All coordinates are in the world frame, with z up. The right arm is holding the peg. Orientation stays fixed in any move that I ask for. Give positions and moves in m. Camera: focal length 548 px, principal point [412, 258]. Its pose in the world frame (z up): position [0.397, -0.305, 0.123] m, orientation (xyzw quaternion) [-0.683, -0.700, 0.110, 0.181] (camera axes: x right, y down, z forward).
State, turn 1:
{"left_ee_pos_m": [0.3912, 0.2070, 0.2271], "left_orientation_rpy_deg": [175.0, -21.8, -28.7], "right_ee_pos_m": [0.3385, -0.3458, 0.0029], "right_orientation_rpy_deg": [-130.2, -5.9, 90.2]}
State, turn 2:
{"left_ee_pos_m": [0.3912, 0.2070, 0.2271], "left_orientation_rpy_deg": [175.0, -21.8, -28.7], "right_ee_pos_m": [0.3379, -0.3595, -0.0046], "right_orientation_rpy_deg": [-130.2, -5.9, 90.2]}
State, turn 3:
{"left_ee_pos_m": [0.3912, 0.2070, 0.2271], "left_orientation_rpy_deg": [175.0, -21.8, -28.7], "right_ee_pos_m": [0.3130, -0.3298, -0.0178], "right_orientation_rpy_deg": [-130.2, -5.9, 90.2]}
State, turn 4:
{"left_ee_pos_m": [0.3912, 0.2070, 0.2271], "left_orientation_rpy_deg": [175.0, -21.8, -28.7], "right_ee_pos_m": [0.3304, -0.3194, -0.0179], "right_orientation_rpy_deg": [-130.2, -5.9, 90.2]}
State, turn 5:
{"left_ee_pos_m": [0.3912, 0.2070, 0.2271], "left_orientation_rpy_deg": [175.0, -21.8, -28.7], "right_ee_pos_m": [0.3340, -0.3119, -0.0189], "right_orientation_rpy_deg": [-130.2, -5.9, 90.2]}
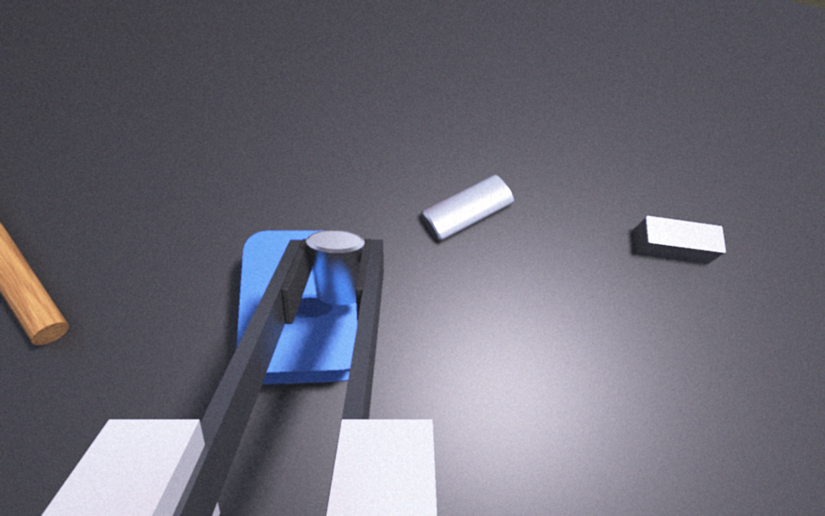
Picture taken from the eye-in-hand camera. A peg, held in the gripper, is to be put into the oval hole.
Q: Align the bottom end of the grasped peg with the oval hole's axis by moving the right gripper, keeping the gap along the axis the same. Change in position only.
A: [0.0007, -0.0104, 0.0000]
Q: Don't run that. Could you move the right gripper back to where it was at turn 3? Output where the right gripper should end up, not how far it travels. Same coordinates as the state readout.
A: [0.3130, -0.3298, -0.0178]
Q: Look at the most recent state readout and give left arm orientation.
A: [175.0, -21.8, -28.7]
